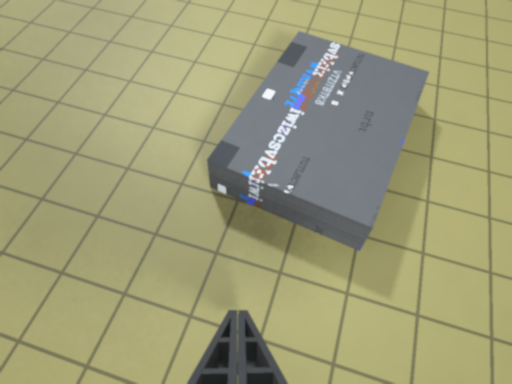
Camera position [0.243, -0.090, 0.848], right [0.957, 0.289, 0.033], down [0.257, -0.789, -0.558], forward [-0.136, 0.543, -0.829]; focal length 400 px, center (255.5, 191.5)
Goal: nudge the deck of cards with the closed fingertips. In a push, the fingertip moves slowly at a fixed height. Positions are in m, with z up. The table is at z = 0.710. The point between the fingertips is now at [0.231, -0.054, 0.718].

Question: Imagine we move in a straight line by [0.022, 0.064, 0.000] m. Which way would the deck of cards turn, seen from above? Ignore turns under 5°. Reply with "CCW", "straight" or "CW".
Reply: CCW
